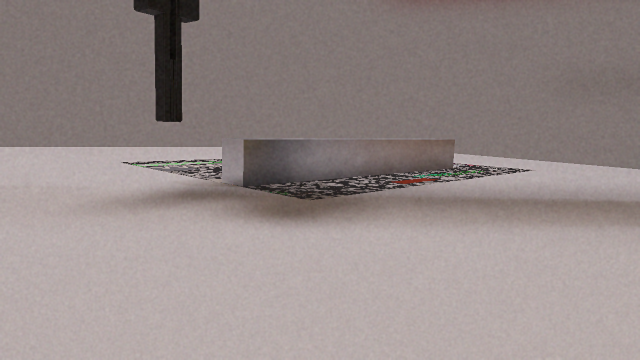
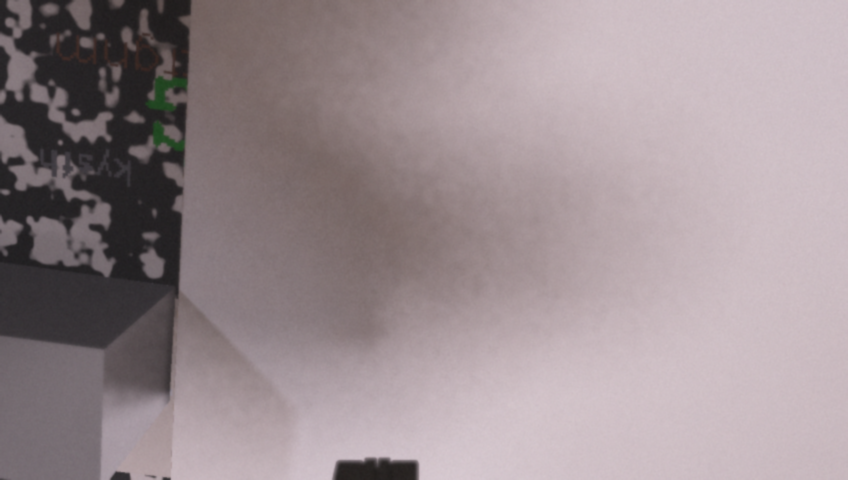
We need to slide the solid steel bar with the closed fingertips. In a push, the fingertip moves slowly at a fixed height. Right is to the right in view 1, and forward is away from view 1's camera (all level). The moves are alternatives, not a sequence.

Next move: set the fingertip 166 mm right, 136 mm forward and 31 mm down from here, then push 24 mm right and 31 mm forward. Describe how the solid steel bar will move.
It slides along with almost no turn.

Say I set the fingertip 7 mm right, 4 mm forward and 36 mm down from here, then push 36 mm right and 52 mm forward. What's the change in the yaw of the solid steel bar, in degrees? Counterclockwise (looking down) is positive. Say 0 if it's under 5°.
0

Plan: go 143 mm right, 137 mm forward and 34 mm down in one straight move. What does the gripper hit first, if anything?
The solid steel bar

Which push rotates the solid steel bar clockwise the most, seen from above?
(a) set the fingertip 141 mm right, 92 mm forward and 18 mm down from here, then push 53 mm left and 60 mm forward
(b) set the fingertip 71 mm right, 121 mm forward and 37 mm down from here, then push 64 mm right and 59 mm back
(a)

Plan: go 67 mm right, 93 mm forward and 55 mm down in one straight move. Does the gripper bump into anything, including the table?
Yes.
